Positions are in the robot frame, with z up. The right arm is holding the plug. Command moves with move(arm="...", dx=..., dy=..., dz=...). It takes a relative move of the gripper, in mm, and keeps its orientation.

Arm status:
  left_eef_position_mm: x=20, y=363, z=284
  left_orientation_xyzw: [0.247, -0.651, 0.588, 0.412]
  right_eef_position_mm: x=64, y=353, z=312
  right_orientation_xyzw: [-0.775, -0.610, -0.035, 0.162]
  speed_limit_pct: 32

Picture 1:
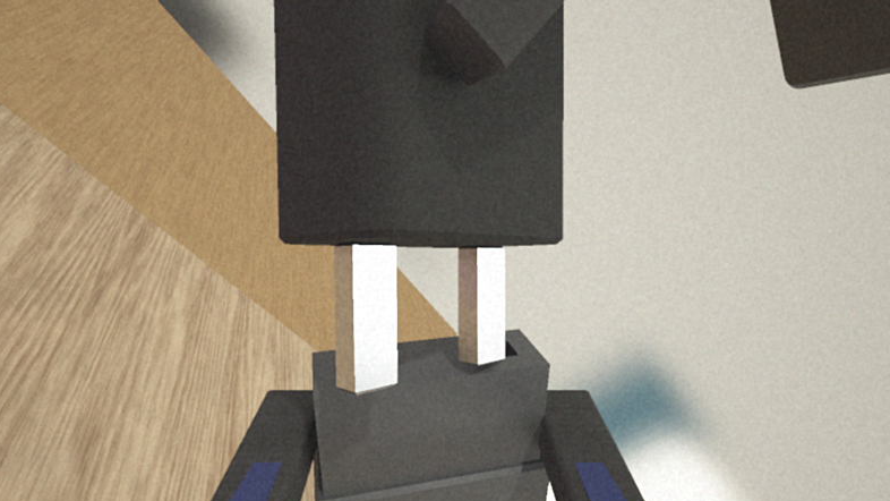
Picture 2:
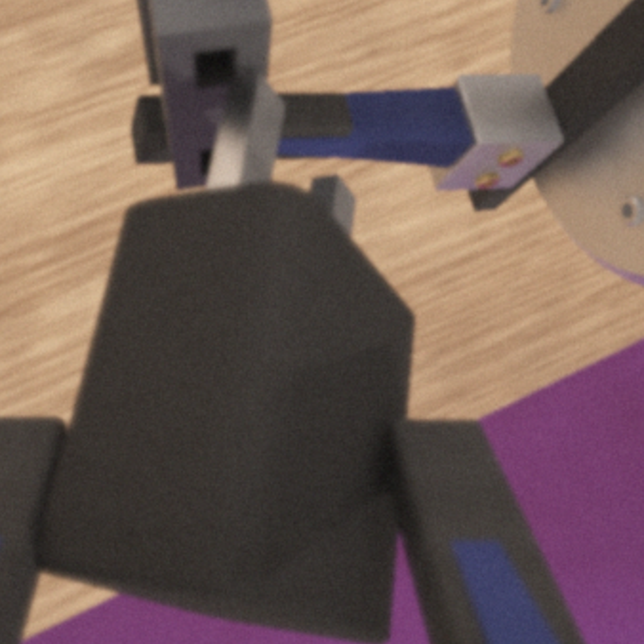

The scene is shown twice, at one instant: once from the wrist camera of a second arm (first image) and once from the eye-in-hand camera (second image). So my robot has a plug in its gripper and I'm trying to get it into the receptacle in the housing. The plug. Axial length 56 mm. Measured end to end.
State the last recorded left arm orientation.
[0.247, -0.651, 0.588, 0.412]

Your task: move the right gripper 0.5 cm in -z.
move(arm="right", dx=0, dy=0, dz=-5)
